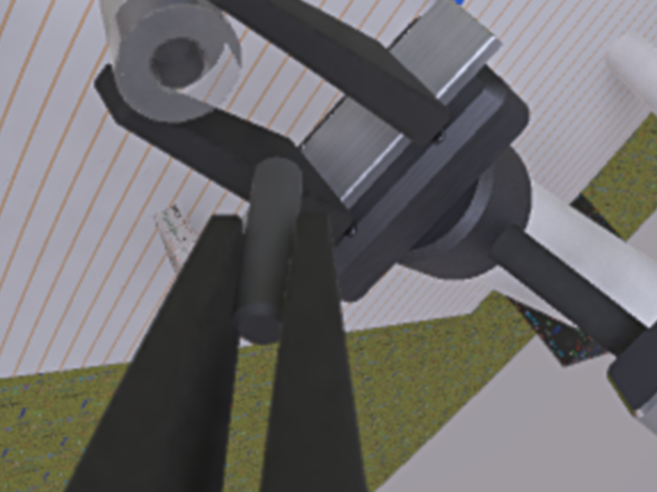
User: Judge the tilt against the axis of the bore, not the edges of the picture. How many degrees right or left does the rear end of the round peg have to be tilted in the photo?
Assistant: 19° right.
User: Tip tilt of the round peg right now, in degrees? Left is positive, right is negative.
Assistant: -19°
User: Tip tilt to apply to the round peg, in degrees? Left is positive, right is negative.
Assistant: +19°
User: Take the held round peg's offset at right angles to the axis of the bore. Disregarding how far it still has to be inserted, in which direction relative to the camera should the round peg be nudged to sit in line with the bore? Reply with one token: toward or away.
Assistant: toward
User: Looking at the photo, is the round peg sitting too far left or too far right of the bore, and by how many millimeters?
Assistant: Too far right, 9 mm
